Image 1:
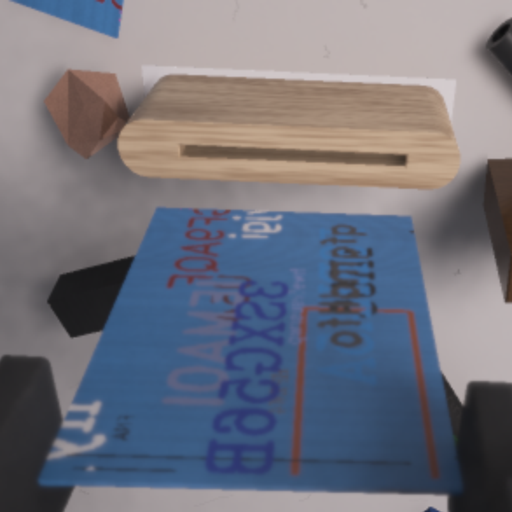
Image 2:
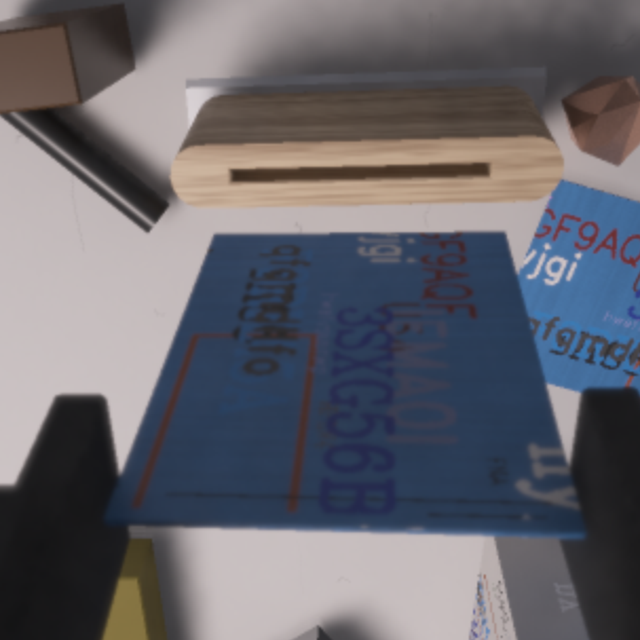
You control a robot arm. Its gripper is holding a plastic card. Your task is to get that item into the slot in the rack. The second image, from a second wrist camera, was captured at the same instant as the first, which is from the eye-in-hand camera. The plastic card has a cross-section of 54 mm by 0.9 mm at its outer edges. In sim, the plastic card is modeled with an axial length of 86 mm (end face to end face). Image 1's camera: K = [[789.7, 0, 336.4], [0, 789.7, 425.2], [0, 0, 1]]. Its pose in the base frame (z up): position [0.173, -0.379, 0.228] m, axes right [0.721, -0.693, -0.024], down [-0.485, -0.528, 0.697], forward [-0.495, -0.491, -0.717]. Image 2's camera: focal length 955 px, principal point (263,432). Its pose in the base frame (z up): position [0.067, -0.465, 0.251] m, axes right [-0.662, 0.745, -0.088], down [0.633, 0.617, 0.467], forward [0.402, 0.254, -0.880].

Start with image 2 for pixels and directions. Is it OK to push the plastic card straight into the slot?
Yes. It's lined up and straight, so push it straight in.
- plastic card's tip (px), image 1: (284,213)
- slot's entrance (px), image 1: (292,156)
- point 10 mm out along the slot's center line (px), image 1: (290,170)
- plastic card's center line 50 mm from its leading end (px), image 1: (269,338)
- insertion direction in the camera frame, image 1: [0.02, -0.62, 0.79]
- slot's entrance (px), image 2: (359,173)
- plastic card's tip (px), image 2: (357,234)
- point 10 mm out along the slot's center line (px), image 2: (359,189)
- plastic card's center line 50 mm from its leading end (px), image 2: (348,368)
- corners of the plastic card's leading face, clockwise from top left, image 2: (221,233), (497,231), (497,235), (221,237)
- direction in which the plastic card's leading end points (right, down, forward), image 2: [0.11, -0.56, 0.82]
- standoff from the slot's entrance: 34.5 mm
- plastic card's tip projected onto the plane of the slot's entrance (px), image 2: (357,173)
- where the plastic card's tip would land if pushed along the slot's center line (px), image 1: (294,156)
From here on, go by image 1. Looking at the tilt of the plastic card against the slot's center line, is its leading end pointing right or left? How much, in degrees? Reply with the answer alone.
left, 1°
